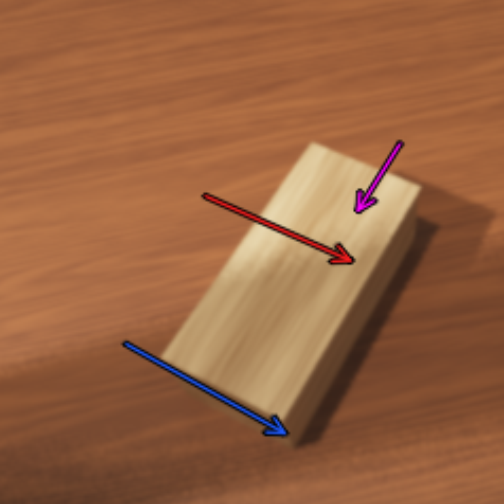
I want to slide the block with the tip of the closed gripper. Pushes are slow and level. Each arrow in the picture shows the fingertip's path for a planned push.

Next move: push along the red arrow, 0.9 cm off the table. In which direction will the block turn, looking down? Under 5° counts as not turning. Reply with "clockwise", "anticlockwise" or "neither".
clockwise
